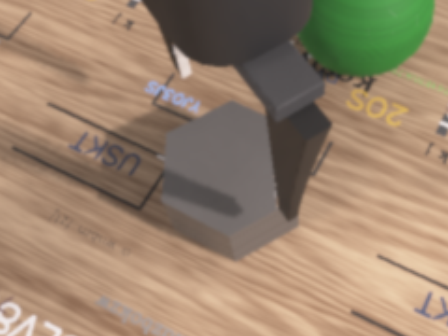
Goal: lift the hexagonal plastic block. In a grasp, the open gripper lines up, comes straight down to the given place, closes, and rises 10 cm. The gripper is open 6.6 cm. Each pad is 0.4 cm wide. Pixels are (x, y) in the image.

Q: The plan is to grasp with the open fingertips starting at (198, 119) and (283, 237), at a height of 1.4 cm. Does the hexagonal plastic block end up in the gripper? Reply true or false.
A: true
